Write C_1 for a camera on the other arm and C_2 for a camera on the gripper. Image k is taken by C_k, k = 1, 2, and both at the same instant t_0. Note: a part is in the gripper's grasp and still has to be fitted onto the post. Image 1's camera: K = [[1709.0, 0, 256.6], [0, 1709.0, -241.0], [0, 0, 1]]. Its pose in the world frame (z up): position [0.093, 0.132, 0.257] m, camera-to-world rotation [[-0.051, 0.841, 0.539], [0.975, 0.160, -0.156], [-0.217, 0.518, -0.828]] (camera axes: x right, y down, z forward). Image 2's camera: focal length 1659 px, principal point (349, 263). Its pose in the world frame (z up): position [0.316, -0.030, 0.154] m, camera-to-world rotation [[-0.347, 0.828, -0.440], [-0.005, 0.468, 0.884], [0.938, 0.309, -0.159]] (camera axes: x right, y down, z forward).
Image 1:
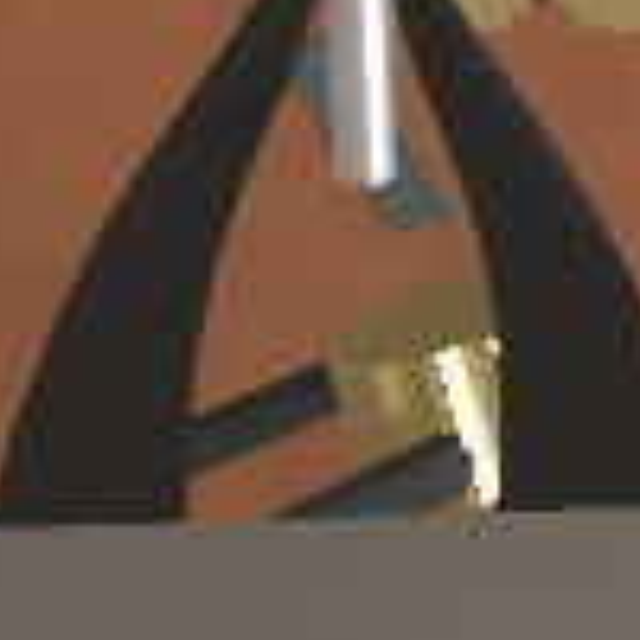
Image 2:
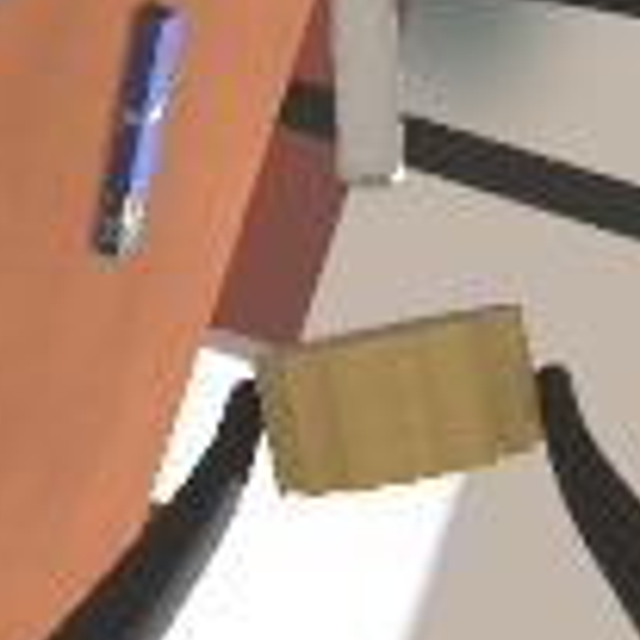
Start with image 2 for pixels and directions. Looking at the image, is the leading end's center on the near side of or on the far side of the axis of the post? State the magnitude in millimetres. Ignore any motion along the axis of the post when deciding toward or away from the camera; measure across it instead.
Far side, 9.0 mm
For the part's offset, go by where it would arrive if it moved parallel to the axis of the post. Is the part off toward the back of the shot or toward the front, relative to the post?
Toward the back
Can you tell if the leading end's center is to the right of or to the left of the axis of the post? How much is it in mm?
Right, 0.5 mm
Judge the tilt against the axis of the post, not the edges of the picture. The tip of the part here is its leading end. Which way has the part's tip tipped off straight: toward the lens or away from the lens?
Toward the lens, by 18°.
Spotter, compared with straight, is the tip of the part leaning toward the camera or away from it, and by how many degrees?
Toward the camera, 18°
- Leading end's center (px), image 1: (454, 309)
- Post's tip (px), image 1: (366, 180)
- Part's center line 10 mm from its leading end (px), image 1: (483, 400)
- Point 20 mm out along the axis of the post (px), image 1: (374, 354)
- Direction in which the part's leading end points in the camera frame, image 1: [-0.31, -0.95, 0.07]
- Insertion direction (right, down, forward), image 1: [-0.05, -0.99, -0.14]
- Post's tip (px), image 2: (372, 182)
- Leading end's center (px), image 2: (384, 330)
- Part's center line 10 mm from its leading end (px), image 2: (402, 420)
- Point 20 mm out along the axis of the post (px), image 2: (381, 364)
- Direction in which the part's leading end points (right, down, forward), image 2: [-0.20, -0.98, 0.00]
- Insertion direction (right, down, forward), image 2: [-0.04, -0.95, 0.29]
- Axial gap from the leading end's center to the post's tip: 13.9 mm
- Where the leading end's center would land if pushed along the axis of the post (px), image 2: (378, 209)
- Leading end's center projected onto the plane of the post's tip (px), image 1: (449, 185)
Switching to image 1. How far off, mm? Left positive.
-8.9 mm
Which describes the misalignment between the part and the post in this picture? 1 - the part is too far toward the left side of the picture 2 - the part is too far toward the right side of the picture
2
